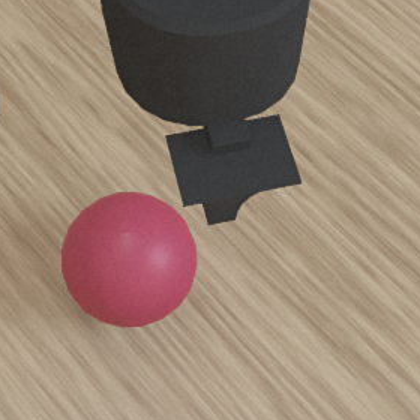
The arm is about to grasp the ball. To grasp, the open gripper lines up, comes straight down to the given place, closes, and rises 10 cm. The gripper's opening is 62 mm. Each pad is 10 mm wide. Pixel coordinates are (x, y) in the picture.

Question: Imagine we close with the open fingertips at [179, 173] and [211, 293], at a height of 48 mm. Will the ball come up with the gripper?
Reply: No
